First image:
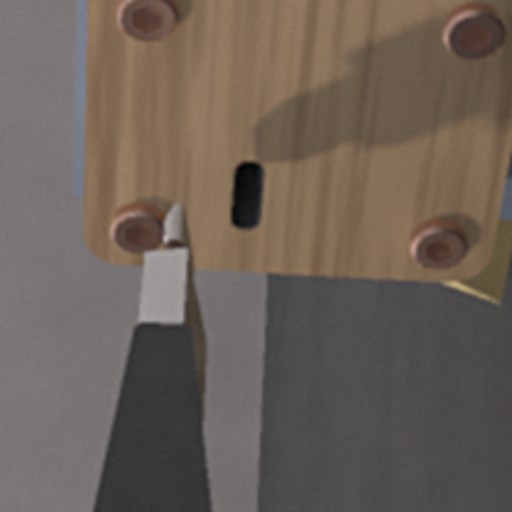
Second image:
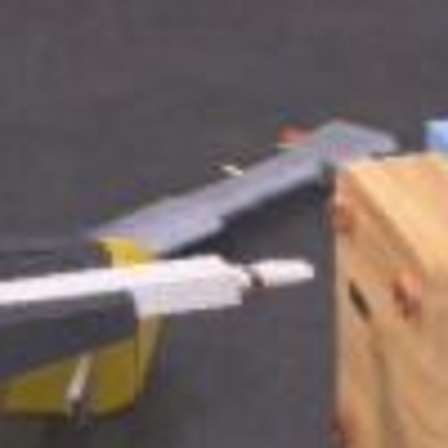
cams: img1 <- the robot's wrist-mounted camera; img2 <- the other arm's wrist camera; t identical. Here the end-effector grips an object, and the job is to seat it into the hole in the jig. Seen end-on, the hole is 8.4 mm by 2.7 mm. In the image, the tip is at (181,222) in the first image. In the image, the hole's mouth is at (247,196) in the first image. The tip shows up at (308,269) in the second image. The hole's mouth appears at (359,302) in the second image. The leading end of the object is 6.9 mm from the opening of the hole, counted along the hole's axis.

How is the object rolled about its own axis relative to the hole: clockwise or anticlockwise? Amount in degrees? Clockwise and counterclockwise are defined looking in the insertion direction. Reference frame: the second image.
12 deg anticlockwise
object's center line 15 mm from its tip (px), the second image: (183,284)
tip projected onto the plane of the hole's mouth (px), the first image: (184,173)
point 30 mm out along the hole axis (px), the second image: (114,334)
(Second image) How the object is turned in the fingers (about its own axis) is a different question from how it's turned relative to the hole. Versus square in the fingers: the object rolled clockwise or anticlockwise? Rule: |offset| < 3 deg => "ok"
anticlockwise
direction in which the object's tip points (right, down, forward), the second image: [0.98, -0.15, 0.13]
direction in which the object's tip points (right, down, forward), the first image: [0.02, -0.48, 0.87]
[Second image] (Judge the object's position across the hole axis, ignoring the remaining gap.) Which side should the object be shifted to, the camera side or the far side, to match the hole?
The far side, 4.7 mm.
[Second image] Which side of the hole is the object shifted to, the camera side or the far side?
The camera side, 4.7 mm.
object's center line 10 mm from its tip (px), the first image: (176,300)
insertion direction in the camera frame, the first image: [0.01, -0.48, 0.87]
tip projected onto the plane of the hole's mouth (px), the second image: (364,263)
